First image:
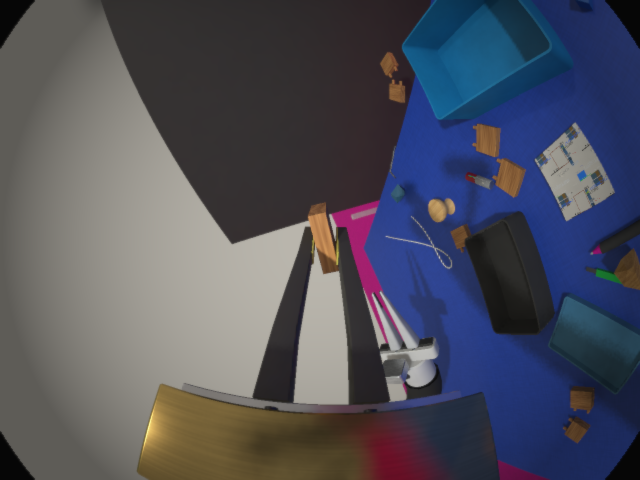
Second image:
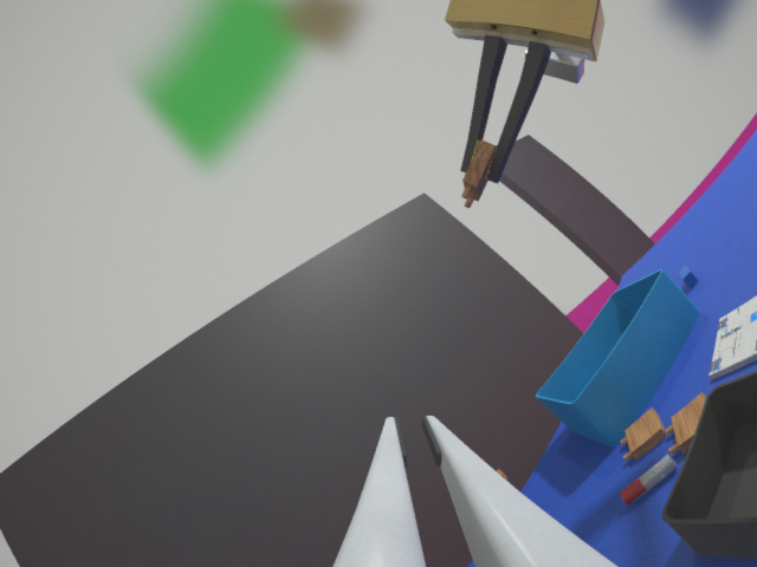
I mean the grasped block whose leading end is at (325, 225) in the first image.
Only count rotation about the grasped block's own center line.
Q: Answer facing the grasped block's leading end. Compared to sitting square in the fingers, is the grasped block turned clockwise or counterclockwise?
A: Clockwise
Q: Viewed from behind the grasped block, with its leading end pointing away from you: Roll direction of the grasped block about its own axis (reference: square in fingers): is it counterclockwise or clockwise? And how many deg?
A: Counterclockwise, 14 deg
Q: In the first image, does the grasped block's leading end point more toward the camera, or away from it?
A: Away
